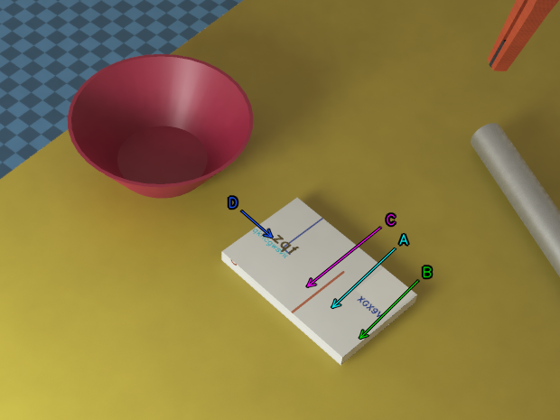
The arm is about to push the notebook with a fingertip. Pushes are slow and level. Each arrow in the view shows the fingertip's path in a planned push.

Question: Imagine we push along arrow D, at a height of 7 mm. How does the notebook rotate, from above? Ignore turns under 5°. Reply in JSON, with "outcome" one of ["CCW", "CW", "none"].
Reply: {"outcome": "none"}
